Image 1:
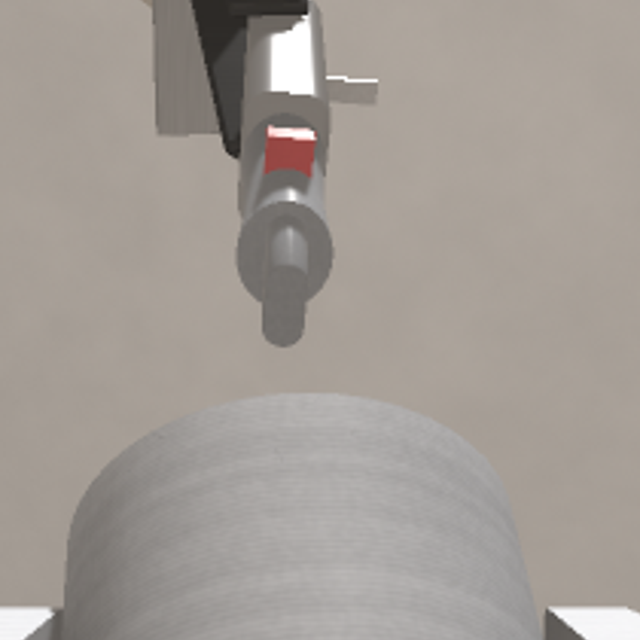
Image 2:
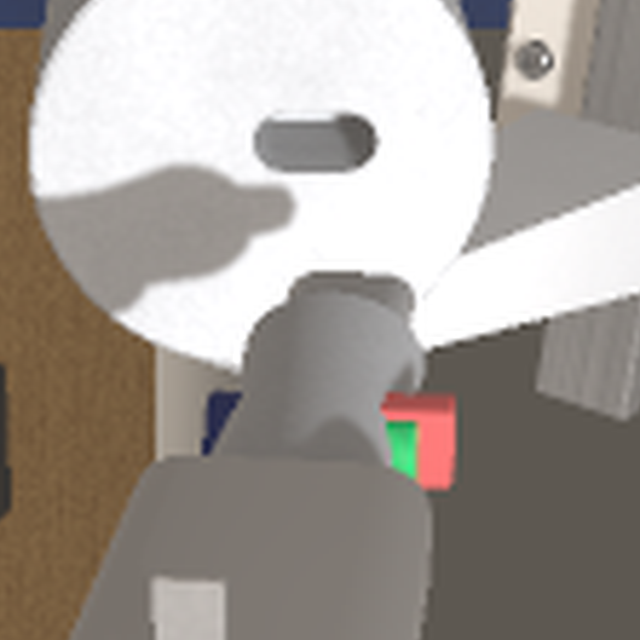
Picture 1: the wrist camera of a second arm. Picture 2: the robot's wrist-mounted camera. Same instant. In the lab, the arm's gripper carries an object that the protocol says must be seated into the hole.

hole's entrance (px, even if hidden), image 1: (313, 517)
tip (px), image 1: (285, 307)
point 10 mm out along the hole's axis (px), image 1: (305, 441)
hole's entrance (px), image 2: (315, 143)
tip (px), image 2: (352, 297)
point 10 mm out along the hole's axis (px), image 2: (321, 190)
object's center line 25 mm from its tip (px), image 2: (310, 437)
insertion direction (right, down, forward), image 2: [0.00, -0.60, 0.80]
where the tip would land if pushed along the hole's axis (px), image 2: (330, 152)
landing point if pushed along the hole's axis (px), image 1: (305, 507)

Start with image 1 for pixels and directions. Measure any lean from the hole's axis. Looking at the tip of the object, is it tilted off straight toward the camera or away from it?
Toward

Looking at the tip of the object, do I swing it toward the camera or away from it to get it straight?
Away

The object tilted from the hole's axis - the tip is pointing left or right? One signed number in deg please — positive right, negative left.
-2

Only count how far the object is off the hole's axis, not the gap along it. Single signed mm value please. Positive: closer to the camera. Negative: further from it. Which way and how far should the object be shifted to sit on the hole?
-1.5

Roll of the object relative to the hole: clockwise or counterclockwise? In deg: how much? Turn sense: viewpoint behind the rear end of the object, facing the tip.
3 degrees counterclockwise

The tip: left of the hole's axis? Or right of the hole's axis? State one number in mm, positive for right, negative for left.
-0.6

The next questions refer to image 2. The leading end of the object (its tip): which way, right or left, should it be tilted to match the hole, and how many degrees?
Left, 10°

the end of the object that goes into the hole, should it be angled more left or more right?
left
